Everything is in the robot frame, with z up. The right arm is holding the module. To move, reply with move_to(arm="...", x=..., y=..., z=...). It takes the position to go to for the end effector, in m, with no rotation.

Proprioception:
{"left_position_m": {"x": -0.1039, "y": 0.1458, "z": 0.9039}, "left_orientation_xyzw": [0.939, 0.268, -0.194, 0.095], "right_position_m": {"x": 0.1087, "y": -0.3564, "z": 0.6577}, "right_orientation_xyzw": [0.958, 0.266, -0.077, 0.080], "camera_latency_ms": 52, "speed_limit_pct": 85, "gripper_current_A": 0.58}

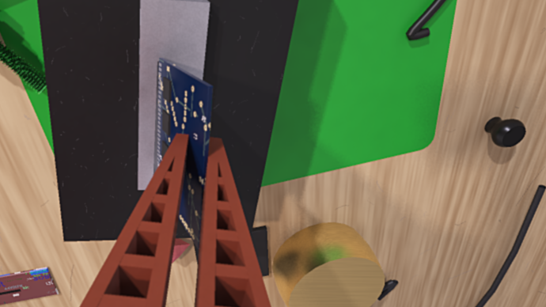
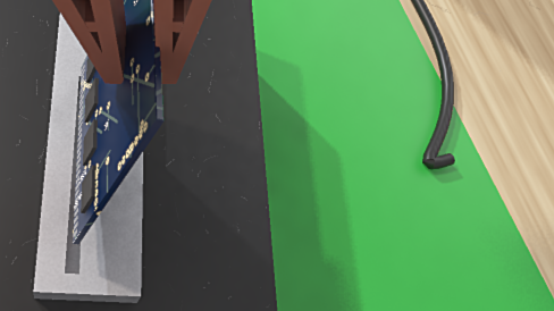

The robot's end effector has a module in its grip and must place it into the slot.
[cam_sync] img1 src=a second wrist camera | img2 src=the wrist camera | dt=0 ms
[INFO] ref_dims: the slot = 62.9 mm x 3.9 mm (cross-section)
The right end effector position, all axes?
{"x": 0.1087, "y": -0.3564, "z": 0.6577}

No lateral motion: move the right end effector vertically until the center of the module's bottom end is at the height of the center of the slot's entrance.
move_to(arm="right", x=0.1087, y=-0.3564, z=0.6522)

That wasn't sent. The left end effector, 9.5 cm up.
move_to(arm="left", x=-0.1039, y=0.1458, z=0.9989)
